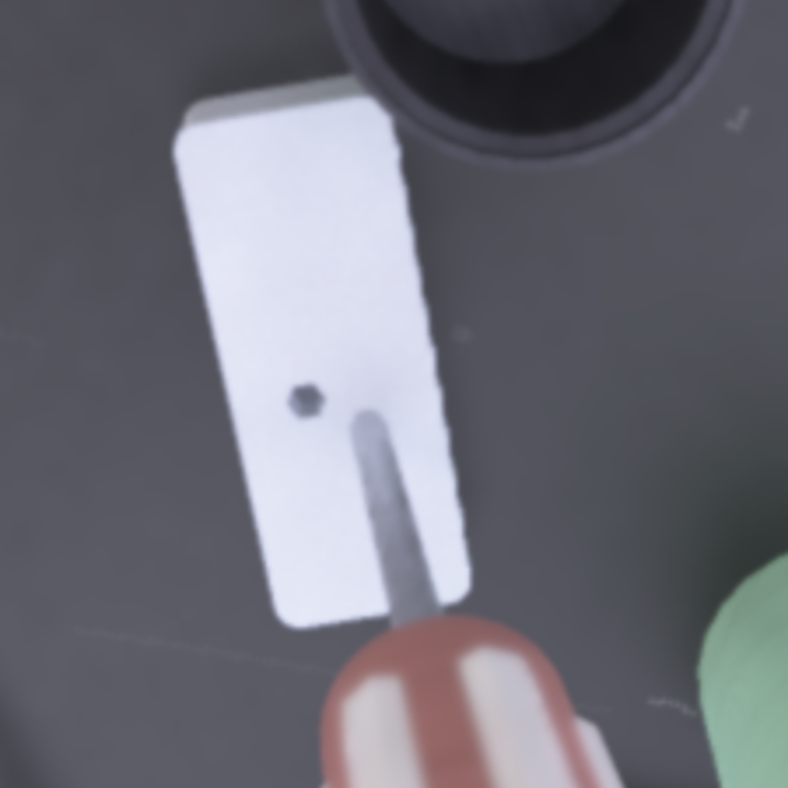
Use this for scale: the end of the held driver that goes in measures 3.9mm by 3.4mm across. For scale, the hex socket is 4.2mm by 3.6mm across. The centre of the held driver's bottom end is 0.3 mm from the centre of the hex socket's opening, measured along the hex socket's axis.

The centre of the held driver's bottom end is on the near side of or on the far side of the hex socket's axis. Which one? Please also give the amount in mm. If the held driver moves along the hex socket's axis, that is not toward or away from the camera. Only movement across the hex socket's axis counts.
Far side, 2 mm
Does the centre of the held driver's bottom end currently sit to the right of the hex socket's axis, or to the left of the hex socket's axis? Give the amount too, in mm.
Right, 6 mm
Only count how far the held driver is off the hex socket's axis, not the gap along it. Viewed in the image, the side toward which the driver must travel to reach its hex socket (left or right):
Left
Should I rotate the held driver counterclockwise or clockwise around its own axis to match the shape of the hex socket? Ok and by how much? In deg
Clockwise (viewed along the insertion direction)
Counterclockwise, 4°
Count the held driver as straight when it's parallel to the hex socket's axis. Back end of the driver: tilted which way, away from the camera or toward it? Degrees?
Toward the camera, 5°
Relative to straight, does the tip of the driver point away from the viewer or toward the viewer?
away
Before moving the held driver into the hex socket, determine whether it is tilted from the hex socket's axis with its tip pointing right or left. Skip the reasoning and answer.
Left
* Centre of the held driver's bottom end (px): (367, 425)
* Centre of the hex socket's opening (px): (306, 401)
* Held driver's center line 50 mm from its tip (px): (416, 617)
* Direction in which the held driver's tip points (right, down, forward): [-0.11, -0.30, 0.95]
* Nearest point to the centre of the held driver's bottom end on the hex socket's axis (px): (306, 402)
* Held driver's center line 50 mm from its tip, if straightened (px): (372, 669)
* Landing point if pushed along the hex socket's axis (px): (367, 424)
